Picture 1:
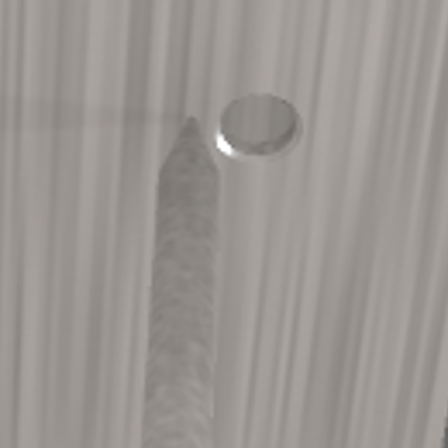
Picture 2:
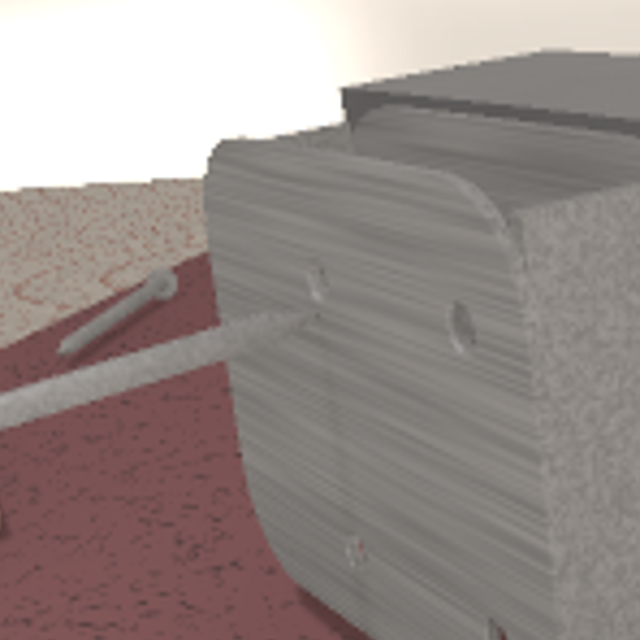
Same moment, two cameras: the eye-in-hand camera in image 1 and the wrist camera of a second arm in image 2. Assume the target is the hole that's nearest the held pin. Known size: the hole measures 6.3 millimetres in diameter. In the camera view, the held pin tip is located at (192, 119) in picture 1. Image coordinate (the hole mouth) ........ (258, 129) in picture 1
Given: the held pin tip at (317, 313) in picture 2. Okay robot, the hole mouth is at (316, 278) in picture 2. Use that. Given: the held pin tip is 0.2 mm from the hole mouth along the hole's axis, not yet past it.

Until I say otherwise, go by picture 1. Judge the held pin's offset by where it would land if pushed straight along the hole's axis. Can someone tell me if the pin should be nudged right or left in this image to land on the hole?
It should be nudged right.

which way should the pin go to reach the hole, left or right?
right

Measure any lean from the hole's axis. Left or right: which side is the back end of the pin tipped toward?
Left

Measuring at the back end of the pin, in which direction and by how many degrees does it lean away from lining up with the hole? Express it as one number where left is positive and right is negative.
+3°

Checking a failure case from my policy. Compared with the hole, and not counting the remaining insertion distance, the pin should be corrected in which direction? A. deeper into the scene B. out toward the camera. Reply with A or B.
A
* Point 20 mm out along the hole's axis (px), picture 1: (270, 299)
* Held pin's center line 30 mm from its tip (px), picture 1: (178, 387)
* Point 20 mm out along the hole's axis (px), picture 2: (193, 308)
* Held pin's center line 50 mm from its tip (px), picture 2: (6, 410)
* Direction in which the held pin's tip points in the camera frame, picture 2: [0.89, -0.29, 0.35]
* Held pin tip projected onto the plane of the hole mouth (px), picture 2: (318, 313)
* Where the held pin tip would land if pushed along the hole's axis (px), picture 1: (192, 118)

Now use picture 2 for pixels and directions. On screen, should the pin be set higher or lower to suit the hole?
higher

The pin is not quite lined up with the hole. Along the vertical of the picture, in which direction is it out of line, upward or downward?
Downward

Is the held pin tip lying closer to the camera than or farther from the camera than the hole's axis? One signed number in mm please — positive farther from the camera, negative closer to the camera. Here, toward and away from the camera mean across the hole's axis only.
2

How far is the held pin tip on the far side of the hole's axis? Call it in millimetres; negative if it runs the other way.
2
